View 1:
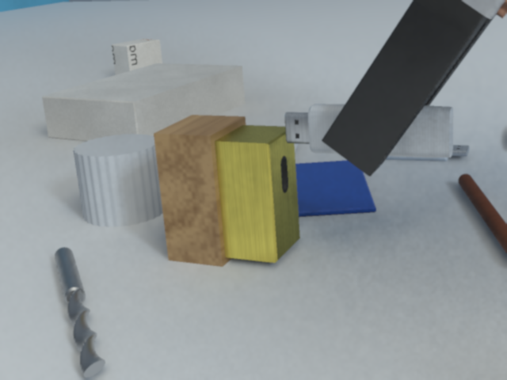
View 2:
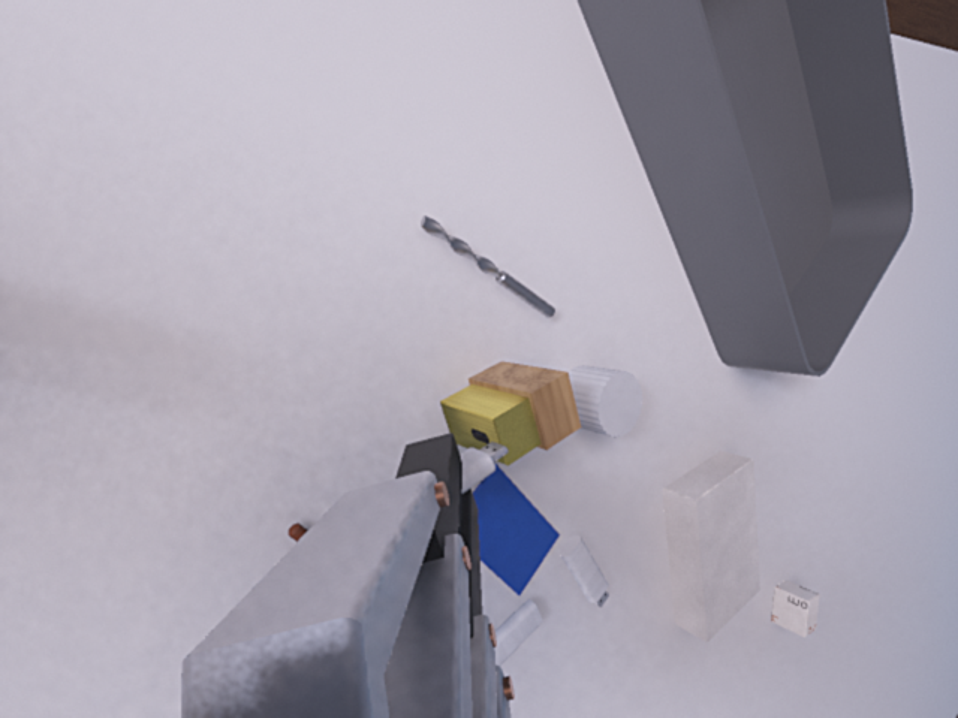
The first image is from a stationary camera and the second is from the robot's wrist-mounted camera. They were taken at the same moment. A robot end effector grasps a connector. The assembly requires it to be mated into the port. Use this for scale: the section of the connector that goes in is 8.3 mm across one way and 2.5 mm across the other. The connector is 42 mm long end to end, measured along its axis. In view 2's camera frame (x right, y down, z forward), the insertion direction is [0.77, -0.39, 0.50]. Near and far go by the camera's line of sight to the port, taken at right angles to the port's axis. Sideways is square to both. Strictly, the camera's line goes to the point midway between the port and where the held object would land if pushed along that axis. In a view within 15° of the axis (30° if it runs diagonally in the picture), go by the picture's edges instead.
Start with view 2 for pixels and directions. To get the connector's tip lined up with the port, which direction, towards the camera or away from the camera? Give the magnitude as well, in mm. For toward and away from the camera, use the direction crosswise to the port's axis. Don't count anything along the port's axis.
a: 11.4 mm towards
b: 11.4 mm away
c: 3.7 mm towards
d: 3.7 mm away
b
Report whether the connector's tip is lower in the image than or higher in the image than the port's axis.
Lower
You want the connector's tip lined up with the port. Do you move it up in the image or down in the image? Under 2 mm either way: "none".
Up
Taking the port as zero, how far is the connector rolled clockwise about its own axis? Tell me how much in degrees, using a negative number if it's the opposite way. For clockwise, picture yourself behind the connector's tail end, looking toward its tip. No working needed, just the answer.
0
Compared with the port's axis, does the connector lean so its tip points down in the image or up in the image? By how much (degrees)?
2° up
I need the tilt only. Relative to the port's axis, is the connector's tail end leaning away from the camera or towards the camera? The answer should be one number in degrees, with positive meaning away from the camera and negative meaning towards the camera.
1
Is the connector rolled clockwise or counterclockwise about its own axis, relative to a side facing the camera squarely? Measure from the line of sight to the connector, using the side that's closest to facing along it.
Clockwise
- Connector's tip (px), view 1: [286, 127]
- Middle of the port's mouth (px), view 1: [284, 174]
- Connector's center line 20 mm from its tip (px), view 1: [361, 129]
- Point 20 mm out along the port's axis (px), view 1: [356, 178]
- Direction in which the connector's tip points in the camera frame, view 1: [-0.92, -0.06, 0.38]
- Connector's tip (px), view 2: [500, 446]
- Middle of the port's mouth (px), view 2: [480, 436]
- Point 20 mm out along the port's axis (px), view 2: [430, 465]
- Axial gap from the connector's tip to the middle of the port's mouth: 1.6 mm
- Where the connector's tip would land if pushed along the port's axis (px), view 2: [503, 444]
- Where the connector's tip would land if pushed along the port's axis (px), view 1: [280, 127]
